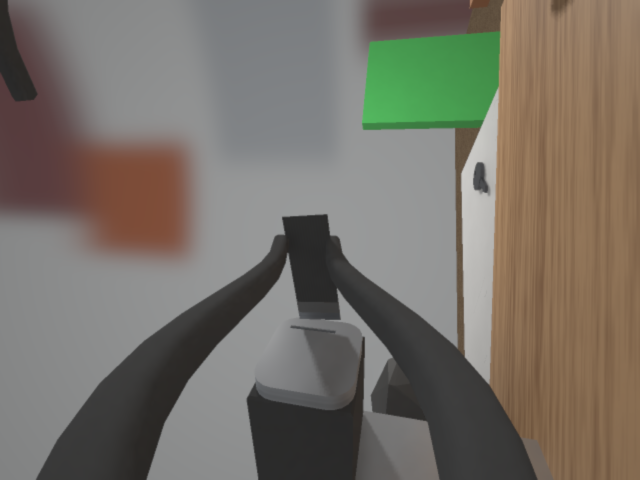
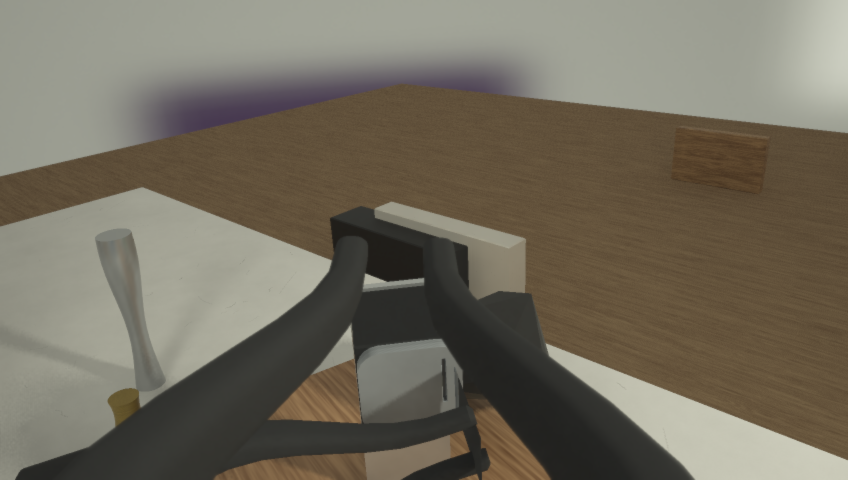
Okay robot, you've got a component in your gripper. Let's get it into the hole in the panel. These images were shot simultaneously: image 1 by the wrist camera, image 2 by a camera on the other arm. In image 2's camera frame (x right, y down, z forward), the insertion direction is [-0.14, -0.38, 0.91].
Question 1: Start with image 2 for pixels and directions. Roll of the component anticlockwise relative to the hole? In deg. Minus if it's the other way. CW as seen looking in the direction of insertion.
-1
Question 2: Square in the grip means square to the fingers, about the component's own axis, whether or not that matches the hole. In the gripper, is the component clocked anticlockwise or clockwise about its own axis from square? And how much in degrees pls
Clockwise, 15 deg
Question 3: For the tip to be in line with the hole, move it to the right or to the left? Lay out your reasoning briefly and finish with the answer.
Tip at (455, 388), hole at (444, 380)
Gap along the axis ≈ 3.1 mm
Pushed straight in, it lands at (454, 384)
Its miss has a component of 8.3 px to the right
Scale that way ≈ 2.25 px/mm
Offset = 8.3 / 2.25 = 3.7 mm
Final answer: Left
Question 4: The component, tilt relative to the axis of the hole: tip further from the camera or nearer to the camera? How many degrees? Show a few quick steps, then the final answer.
If it were straight, the component would be seen about 37° from end-on
It's seen about 31° from end-on
Its back end leans 37 - 31 = 6° nearer to the camera, so its tip points further from the camera
Final answer: Further, 6 deg
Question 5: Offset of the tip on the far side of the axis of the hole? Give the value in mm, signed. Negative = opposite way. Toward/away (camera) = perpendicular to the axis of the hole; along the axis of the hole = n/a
3.5
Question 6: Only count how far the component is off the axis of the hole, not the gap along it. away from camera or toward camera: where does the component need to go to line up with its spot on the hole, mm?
toward camera, 3.5 mm
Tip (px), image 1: (320, 319)
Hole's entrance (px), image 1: (312, 329)
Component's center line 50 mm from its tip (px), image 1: (305, 224)
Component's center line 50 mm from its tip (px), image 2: (478, 456)
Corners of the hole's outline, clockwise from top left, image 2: (441, 359), (445, 358), (447, 401), (443, 401)
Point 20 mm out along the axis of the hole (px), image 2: (452, 408)
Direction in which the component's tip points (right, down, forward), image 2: [-0.13, -0.29, 0.95]
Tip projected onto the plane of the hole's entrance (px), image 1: (320, 324)
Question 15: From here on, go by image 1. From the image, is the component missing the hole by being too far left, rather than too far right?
No
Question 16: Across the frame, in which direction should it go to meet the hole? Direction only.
left
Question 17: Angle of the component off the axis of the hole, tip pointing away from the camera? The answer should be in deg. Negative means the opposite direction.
-1
